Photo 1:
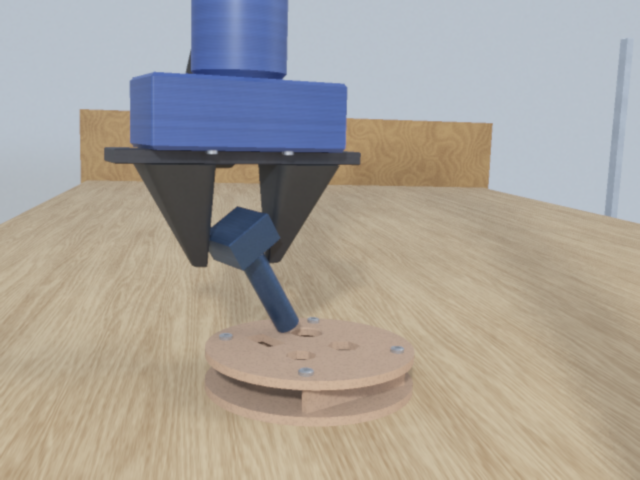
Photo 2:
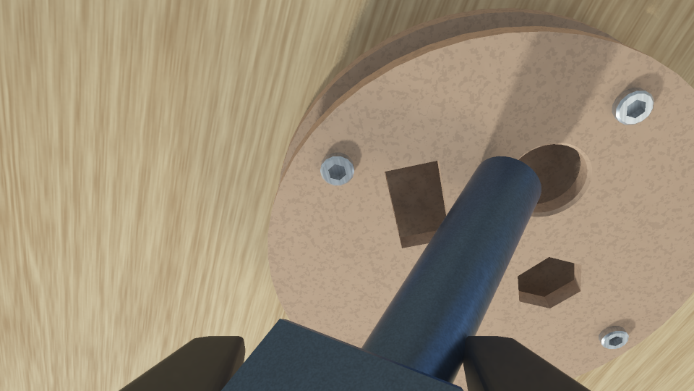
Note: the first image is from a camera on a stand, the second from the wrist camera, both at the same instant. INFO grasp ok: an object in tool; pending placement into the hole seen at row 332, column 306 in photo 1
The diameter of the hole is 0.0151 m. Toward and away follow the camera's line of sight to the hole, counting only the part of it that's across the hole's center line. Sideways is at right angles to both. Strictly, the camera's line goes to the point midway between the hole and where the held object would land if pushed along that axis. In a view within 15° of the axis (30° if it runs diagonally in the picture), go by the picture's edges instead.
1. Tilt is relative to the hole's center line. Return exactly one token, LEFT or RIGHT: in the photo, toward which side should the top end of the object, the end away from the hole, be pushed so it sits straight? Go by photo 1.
RIGHT
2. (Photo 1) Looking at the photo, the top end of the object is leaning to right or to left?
left
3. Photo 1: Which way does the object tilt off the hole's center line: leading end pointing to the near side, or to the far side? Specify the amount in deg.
far side, 25°
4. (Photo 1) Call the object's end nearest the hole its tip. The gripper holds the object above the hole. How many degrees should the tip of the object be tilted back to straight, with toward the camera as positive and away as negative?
+25°
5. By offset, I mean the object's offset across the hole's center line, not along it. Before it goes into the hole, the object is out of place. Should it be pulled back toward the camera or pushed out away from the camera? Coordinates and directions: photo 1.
Pushed out
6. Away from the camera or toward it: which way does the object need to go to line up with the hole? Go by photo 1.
away
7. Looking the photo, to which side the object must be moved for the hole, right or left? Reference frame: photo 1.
Right
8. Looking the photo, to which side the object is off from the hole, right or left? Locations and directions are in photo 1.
Left
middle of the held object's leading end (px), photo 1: (287, 323)
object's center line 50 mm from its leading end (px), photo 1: (243, 243)
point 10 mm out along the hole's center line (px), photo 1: (307, 311)
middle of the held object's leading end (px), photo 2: (506, 184)
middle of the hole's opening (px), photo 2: (547, 181)
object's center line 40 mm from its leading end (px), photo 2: (407, 364)
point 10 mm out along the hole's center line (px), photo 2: (568, 211)
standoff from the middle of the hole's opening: 4.4 mm
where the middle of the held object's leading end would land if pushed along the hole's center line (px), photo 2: (500, 172)
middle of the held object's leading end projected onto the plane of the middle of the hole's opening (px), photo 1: (287, 332)
